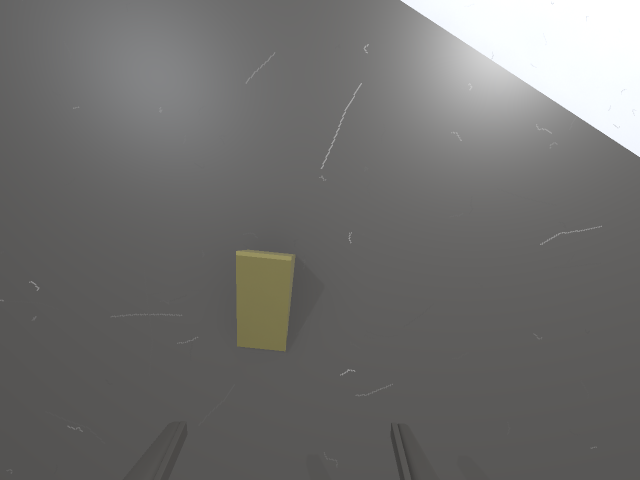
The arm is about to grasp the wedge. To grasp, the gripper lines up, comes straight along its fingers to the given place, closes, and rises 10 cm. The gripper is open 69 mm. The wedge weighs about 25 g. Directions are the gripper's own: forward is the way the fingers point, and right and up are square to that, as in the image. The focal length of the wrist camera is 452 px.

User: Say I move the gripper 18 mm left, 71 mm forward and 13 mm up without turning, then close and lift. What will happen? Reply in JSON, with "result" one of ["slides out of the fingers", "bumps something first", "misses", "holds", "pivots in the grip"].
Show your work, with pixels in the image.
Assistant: Open fingertips: (191, 307) and (333, 308)
Their height above the table: 31 mm
Way in: clear.
Between the pads: nothing. They close 9 mm short of it.
Answer: {"result": "misses"}

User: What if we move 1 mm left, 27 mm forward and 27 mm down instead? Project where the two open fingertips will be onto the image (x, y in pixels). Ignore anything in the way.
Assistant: (208, 441) and (375, 442)

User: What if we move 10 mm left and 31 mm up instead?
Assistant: (150, 343) and (364, 345)

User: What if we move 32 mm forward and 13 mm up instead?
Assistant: (208, 345) and (380, 347)
